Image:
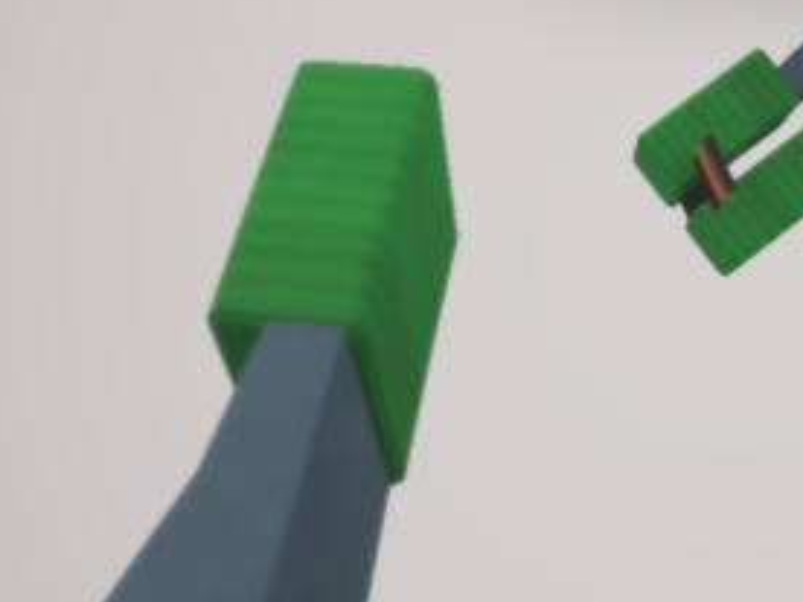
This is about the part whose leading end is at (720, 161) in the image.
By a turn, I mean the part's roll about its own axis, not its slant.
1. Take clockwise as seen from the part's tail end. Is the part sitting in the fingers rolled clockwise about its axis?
No
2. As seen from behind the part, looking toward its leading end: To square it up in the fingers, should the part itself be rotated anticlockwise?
No
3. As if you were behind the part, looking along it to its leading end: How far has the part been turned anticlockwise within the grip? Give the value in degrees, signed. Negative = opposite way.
13
